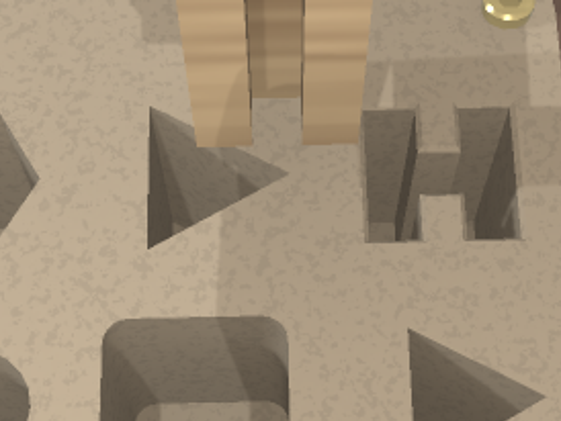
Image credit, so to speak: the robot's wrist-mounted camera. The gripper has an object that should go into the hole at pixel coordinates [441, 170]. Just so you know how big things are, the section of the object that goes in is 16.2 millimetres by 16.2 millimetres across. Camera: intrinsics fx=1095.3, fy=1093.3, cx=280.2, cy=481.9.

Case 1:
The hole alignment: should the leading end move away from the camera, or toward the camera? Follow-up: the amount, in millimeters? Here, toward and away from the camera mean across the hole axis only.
Toward, 3.1 mm
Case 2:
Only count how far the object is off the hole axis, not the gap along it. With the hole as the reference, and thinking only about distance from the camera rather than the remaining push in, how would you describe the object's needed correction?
Closer to the camera
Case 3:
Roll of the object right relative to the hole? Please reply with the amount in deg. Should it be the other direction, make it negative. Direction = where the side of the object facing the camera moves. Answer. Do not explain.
0
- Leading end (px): (276, 83)
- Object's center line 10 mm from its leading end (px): (274, 17)
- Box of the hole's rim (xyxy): [363, 104, 520, 238]
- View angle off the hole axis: 33 deg
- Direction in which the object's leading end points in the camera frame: [0.01, 0.28, 0.96]
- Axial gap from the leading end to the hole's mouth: 8.3 mm
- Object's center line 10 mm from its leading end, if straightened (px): (274, 17)
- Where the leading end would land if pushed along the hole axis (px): (277, 130)
